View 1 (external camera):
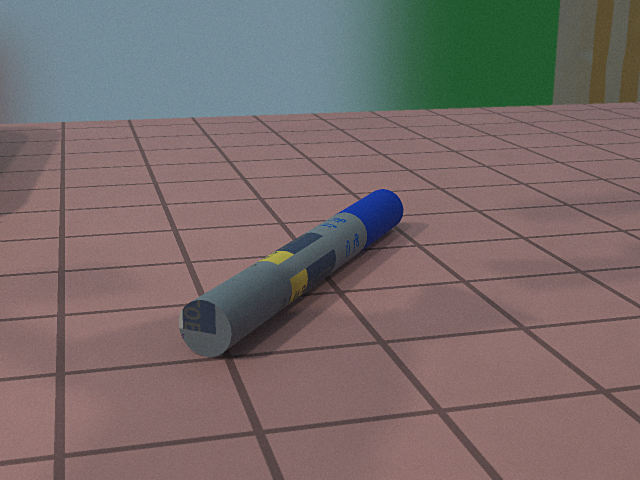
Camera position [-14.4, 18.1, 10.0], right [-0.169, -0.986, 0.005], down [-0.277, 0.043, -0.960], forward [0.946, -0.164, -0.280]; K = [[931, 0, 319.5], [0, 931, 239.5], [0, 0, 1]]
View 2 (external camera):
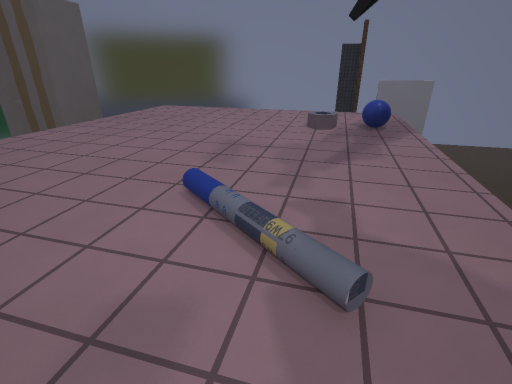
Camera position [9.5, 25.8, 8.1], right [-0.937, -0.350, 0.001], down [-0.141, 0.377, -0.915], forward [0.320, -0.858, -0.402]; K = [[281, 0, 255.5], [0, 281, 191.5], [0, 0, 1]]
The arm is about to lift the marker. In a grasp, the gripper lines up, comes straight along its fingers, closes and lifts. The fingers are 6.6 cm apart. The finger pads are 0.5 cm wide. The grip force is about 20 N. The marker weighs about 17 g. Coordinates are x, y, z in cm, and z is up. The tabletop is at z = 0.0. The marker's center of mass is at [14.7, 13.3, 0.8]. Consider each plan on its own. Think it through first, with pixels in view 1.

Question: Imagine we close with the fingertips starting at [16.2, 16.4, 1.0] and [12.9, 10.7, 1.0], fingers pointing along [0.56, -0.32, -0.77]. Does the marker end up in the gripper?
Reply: Open fingertips: [216, 242] and [403, 264]
Their height above the table: 1.0 cm
Way in: clear.
The fingers overlap it by 1.0 cm from their tips.
Width at the pads: 1.5 cm
Once gripped, the pads press on it about 5° from head-on.
Weight: about 17 g
Center of mass: [312, 256]
The pads can hold that.
Answer: Yes

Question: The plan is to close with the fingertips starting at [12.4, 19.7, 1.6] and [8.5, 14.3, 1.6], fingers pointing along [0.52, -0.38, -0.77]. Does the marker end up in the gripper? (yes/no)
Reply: Open fingertips: [111, 262] and [311, 297]
Their height above the table: 1.6 cm
Way in: clear.
The fingers overlap it by 0.2 cm from their tips.
They meet a corner or a slope.
That's too steep for friction to hold.
Answer: no

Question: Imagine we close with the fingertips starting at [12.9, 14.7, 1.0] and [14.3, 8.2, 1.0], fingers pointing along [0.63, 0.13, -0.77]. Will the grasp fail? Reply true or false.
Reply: Open fingertips: [279, 268] and [465, 246]
Their height above the table: 1.0 cm
Way in: a finger hits the marker at [273, 259].
Answer: true
